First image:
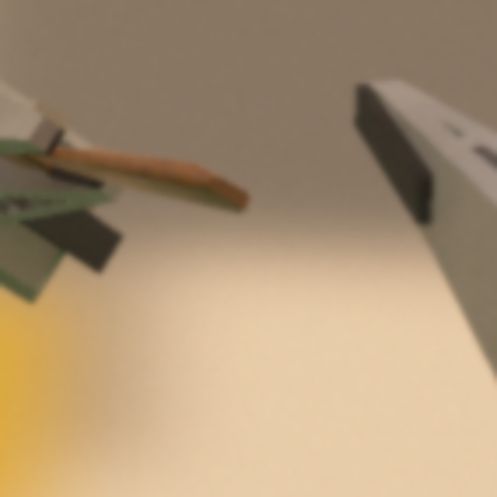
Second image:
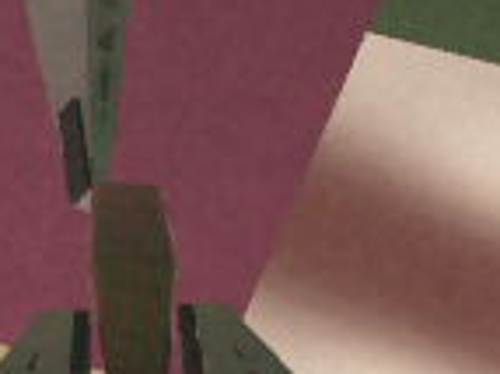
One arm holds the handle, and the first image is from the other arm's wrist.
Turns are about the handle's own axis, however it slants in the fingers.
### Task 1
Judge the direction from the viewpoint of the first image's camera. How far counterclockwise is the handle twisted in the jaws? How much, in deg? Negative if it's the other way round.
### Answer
7

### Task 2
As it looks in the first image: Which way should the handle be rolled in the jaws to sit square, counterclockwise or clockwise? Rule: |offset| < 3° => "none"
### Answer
clockwise

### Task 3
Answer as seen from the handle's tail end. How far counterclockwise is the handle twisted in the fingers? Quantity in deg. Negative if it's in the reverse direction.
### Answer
-7
